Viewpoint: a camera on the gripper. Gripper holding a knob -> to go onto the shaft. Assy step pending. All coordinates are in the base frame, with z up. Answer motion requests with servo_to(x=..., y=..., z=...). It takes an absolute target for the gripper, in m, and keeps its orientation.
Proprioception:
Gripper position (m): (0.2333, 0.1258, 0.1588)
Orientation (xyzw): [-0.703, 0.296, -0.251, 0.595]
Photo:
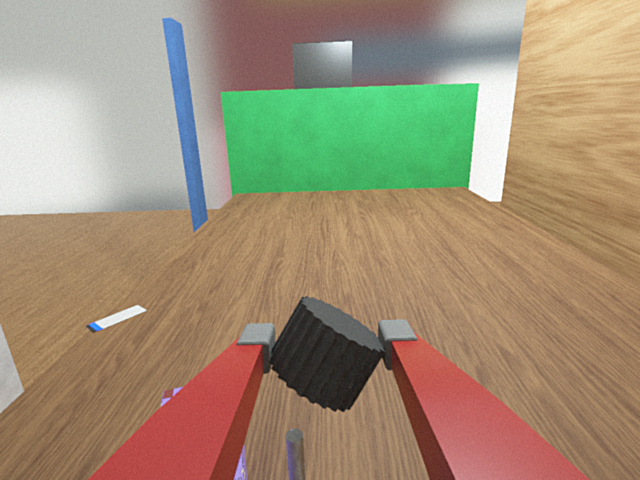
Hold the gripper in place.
servo_to(x=0.2333, y=0.1258, z=0.1588)
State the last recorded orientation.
[-0.703, 0.296, -0.251, 0.595]
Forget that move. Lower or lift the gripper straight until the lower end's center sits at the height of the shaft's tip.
servo_to(x=0.2333, y=0.1258, z=0.1377)
